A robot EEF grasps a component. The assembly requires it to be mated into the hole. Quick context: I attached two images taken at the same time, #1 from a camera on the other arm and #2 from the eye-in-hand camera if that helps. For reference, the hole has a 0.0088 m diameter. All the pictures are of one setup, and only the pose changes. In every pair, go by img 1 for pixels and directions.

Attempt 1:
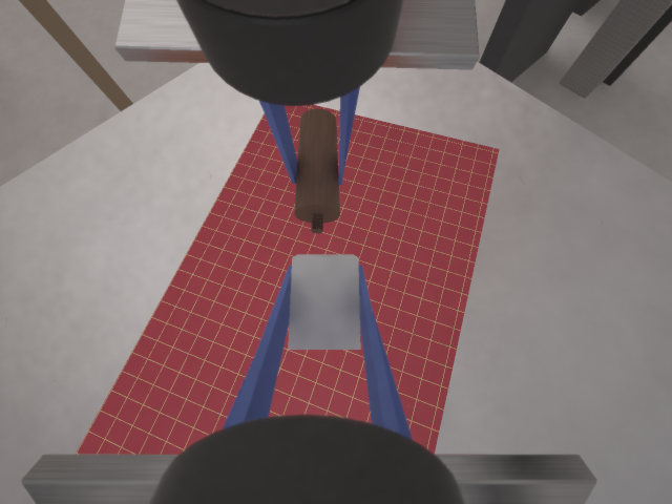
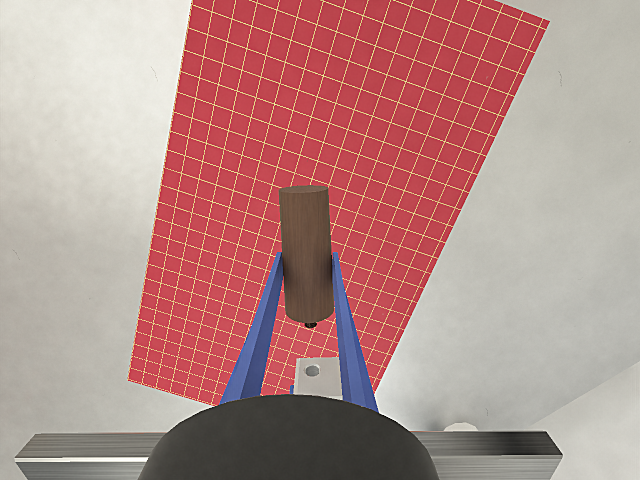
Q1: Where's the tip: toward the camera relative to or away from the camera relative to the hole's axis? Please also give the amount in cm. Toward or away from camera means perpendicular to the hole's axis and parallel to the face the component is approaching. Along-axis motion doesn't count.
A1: away, 1.1 cm

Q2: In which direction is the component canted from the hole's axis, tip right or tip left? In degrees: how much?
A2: 0°

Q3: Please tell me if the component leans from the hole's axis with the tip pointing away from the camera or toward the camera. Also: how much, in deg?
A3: 0°

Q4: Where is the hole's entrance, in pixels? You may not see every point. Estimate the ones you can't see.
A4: x=315, y=263

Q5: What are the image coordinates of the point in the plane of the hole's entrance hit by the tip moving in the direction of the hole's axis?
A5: x=316, y=268

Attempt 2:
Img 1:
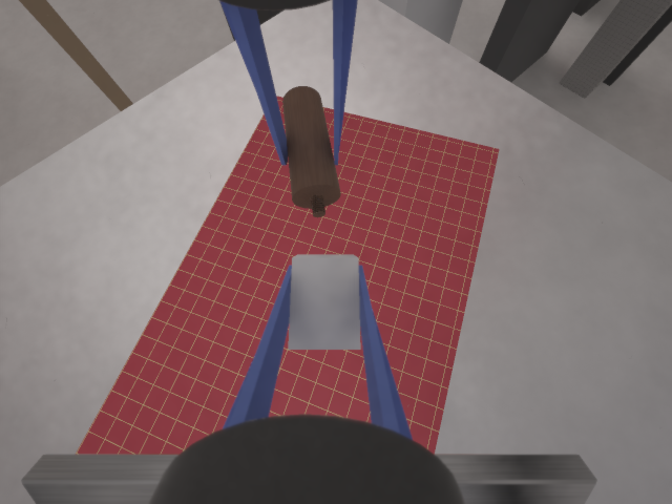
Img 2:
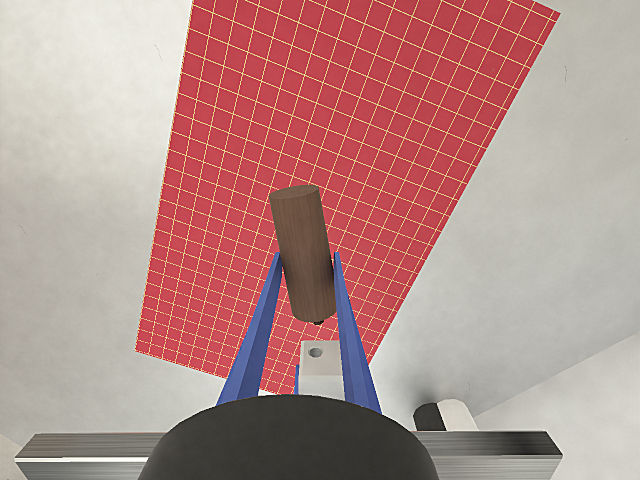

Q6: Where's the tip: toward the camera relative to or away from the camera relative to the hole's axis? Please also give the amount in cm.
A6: toward, 0.4 cm

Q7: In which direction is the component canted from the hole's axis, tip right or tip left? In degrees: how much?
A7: right, 9°

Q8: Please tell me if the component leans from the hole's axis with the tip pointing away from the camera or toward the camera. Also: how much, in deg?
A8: toward, 1°

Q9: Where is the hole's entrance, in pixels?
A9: x=315, y=263

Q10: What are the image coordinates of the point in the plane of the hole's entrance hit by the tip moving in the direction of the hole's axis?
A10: x=318, y=262

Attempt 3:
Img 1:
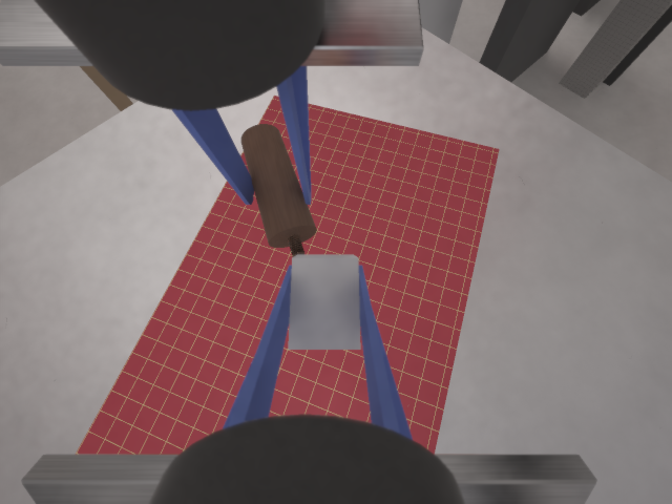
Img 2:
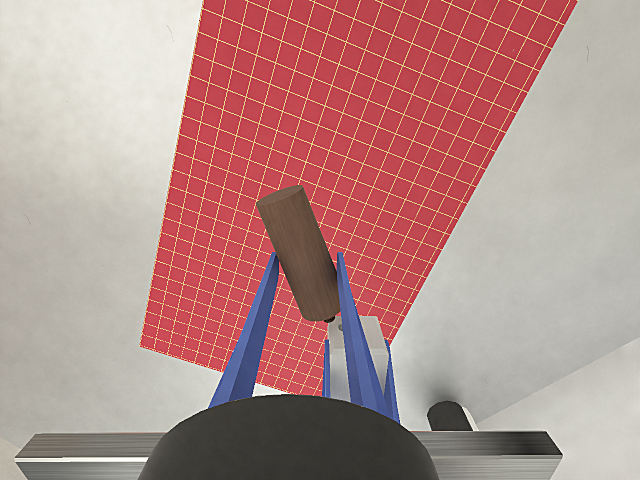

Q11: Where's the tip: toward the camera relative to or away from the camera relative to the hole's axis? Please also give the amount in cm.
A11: away, 0.1 cm

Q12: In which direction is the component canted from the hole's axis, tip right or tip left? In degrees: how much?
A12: right, 19°

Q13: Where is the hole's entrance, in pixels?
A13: x=315, y=263

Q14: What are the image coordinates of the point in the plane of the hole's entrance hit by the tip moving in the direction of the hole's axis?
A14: x=298, y=264

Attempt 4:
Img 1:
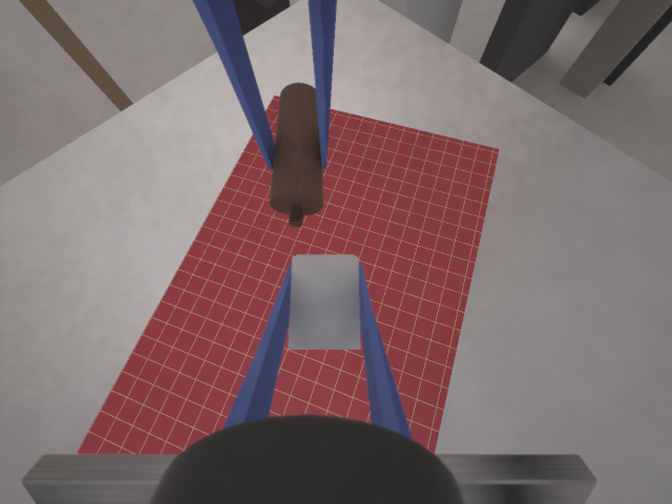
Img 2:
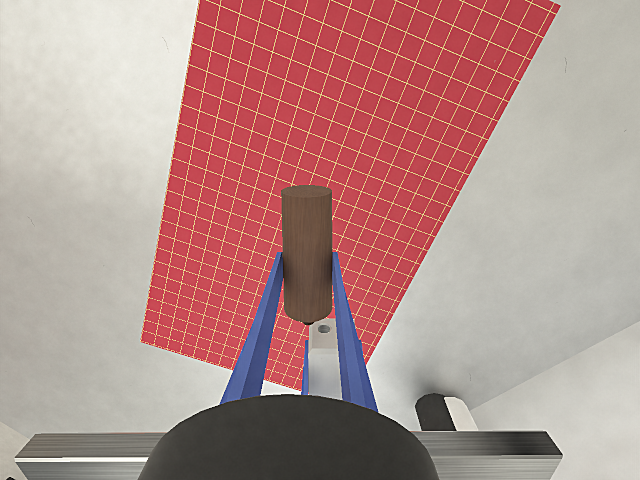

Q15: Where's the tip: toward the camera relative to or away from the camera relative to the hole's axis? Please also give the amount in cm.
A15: toward, 1.4 cm

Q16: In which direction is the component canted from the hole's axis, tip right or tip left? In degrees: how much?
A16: 0°

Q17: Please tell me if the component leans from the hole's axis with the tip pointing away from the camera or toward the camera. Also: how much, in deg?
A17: 0°

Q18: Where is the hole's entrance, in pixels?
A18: x=315, y=263

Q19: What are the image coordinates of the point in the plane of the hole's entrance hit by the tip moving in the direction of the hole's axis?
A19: x=294, y=256

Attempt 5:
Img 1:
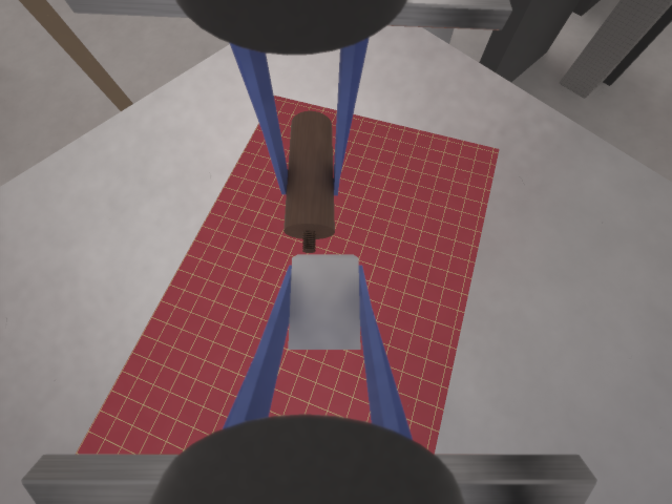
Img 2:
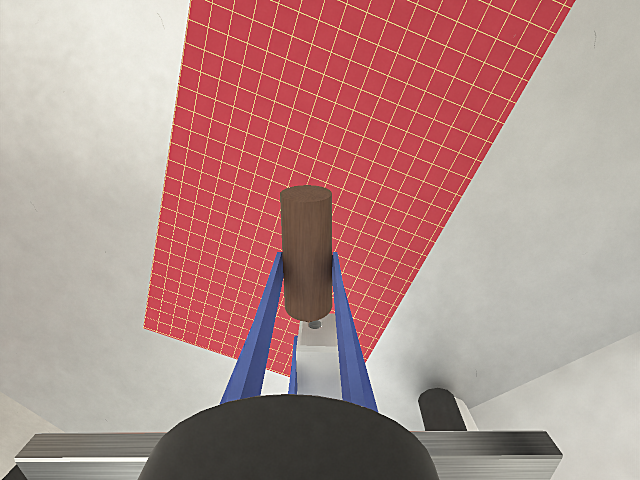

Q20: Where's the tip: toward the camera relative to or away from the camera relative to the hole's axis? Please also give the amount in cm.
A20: toward, 0.3 cm

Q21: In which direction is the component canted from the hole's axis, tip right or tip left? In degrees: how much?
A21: 0°

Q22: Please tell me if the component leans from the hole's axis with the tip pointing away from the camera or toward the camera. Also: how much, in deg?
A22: away, 2°

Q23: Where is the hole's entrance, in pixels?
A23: x=315, y=263

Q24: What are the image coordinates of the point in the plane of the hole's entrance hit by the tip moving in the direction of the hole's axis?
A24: x=308, y=262
